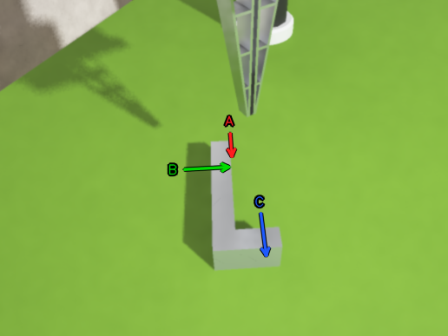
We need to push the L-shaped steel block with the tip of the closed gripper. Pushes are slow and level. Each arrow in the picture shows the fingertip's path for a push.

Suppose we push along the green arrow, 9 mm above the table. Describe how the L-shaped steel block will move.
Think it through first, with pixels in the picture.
The push goes from (184, 169) to (228, 167).
In the picture, it goes mostly right.
The center of mass is at (229, 209). Projected to the push's height, it's at (230, 213).
The push's line passes above the center of mass.
Pushing right, above the center of mass, turns it clockwise.
Answer: It slides, and turns clockwise by about 15° (seen from above).
